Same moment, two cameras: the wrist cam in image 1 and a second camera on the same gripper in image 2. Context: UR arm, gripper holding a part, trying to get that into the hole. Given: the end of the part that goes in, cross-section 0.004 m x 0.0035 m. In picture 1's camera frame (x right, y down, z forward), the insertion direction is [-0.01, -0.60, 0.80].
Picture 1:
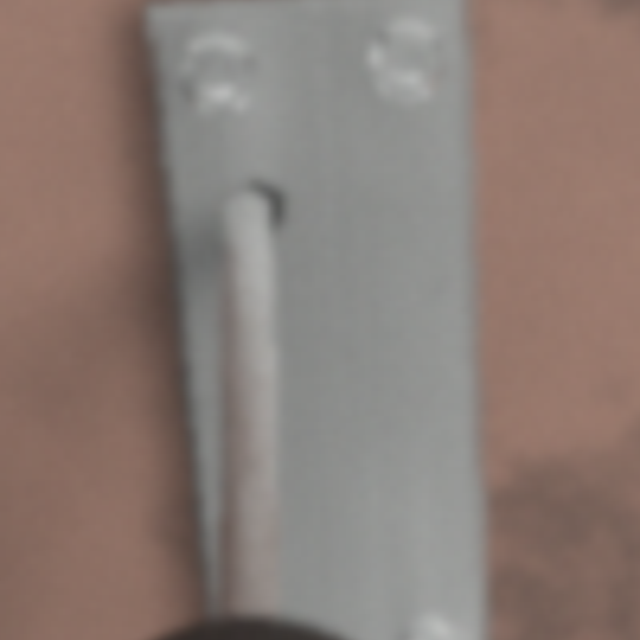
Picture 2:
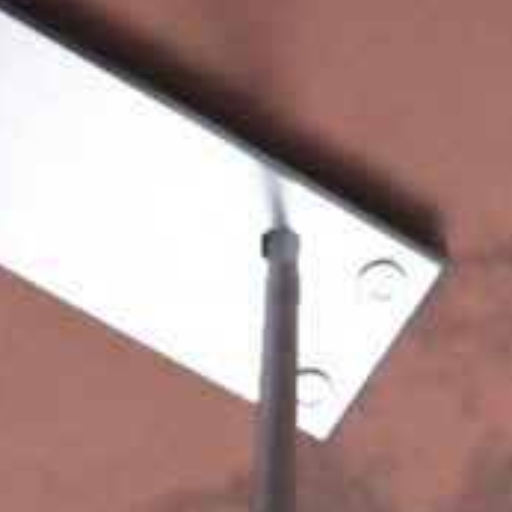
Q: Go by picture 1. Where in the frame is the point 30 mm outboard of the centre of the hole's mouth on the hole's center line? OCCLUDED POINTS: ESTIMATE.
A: [258, 361]

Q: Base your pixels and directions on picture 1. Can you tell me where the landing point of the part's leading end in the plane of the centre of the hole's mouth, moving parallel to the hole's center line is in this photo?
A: [246, 209]

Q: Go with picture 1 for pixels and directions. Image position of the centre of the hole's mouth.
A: [257, 209]

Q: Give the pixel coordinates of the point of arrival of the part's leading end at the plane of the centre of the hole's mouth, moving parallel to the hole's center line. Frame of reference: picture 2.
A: [284, 240]

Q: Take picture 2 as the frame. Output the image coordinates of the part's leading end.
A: [284, 240]

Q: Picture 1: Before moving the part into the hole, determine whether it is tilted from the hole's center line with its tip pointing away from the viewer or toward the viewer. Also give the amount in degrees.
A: 1° toward

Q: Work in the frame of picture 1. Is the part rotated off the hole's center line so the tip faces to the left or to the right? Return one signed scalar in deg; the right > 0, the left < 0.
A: 0

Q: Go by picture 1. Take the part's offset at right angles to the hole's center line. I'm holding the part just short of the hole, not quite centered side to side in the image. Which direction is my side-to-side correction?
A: Rightward.

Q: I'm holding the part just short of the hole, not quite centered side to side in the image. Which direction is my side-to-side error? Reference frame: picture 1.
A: Leftward.

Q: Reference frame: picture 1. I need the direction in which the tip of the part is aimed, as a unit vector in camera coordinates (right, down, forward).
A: [-0.01, -0.61, 0.79]

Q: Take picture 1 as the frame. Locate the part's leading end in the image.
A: [246, 209]

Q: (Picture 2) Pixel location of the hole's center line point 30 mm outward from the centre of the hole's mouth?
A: [278, 367]

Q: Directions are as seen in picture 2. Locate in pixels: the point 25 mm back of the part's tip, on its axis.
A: [280, 337]

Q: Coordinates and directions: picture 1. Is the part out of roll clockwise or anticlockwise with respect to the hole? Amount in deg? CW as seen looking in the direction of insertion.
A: 5° clockwise

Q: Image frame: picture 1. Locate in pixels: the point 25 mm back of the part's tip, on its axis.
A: [247, 339]

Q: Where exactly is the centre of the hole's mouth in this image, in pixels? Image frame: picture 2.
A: [279, 246]

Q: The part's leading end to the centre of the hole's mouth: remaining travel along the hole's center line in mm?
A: 0 mm

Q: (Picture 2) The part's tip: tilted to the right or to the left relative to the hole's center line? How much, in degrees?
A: 1° right
